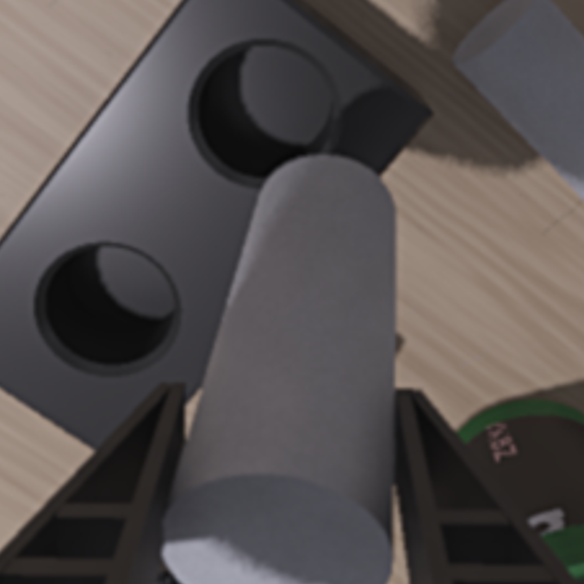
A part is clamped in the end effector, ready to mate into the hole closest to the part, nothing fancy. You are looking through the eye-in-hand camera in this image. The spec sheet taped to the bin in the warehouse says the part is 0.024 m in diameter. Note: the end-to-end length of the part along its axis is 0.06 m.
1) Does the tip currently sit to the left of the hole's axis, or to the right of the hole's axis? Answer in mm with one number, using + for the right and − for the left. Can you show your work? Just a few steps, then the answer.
Tip at [326, 215], hole at [265, 115]
Gap along the axis ≈ 28.9 mm
Pushed straight in, it lands at [324, 166]
Its miss has a component of 63.9 px to the right
Scale that way ≈ 4.85 px/mm
Offset = 63.9 / 4.85 = 13.2 mm
So: 13.2
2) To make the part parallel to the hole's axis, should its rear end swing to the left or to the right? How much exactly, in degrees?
right, 5 degrees
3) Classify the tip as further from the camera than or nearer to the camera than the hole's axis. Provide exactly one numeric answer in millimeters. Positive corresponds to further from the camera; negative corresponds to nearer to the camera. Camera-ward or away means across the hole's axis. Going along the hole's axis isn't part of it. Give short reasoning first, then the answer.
Tip at [326, 215], hole at [265, 115]
Gap along the axis ≈ 28.9 mm
Pushed straight in, it lands at [324, 166]
Its miss has a component of 45.4 px further from the camera
Scale that way ≈ 4.68 px/mm
Offset = 45.4 / 4.68 = 9.7 mm
So: 9.7
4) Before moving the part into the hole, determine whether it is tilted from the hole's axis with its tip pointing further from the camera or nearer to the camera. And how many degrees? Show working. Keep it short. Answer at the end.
Tip at [326, 215]
50 mm back along its center line: [288, 469]
If it were straight, that would be at [334, 380]
The difference has a component of 103.0 px further from the camera
At about 8.06 px/mm, that's 103.0 / 8.06 = 12.8 mm
Its rear end leans asin(12.8 / 50) = 15° that way, so its tip points nearer to the camera
So: nearer, 15 degrees
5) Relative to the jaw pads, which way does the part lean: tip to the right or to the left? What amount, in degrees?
right, 5 degrees
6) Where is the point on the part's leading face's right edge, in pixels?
[396, 225]
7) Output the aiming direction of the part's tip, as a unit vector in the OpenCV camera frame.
[0.09, -0.45, 0.89]
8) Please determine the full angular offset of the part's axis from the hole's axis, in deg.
16 degrees
